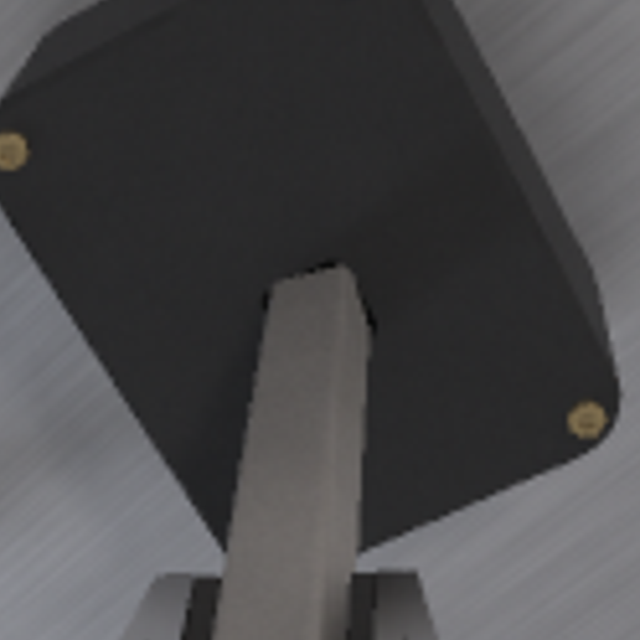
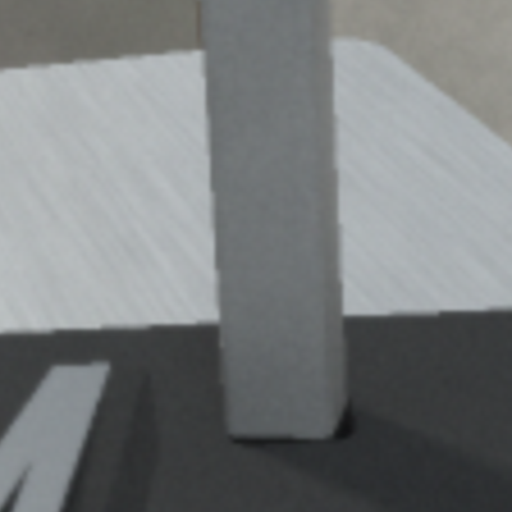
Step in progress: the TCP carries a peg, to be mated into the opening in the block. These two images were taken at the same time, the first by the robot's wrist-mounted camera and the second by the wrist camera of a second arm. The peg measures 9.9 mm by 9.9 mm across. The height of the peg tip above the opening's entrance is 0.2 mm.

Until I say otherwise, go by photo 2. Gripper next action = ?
Turn the peg 12° anticlockwise, as seen from its tail end. Then slide it straight in.
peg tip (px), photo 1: [320, 310]
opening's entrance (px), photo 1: [319, 314]
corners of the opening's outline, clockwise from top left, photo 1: [254, 295], [338, 255], [383, 333], [300, 371]
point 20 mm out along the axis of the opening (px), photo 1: [310, 387]
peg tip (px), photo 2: [286, 416]
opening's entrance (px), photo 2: [291, 419]
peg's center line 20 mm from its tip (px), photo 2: [276, 210]
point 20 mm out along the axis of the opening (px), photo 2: [280, 213]
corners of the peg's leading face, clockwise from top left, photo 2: [244, 395], [348, 398], [331, 438], [222, 435]
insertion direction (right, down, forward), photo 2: [0.00, 0.92, 0.39]
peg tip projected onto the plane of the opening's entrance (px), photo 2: [287, 418]
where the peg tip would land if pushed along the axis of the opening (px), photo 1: [320, 310]
